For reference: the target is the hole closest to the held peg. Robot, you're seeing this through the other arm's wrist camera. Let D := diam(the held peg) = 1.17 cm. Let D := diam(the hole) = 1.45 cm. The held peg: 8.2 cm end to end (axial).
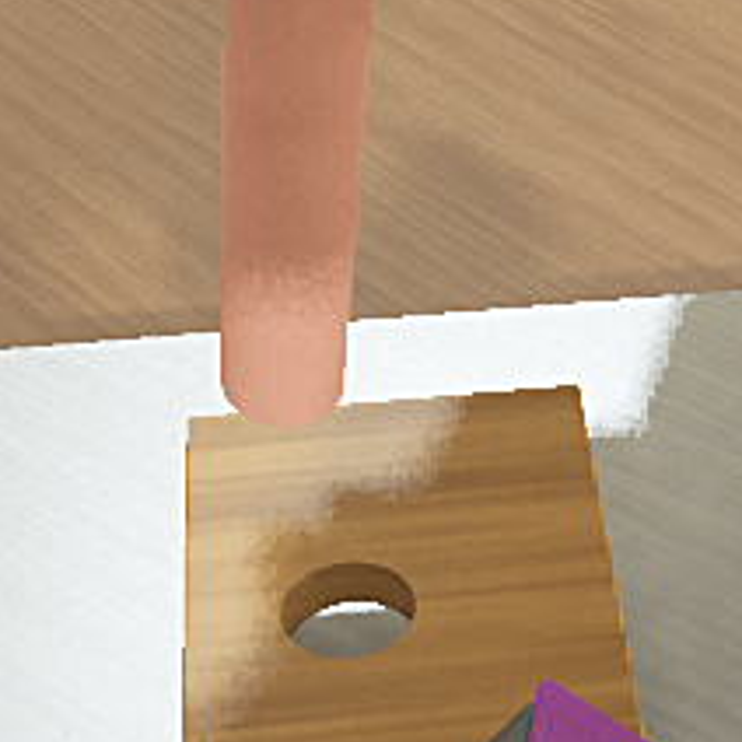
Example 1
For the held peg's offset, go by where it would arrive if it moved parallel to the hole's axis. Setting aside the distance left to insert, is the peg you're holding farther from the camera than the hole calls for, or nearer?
Nearer
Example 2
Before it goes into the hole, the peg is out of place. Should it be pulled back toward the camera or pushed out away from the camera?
Pushed out
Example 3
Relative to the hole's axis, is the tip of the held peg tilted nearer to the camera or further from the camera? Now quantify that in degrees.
further, 9°
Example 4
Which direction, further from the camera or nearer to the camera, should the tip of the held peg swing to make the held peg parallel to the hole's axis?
nearer
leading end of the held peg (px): (282, 381)
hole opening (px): (348, 609)
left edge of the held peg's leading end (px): (220, 383)
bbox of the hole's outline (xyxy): [280, 562, 416, 658]
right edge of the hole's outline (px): (415, 599)
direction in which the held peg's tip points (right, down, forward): [-0.18, 0.60, 0.78]
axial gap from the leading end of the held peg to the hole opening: 33.2 mm
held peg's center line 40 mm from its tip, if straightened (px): (226, 5)
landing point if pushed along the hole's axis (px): (319, 623)
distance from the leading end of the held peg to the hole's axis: 3.6 mm
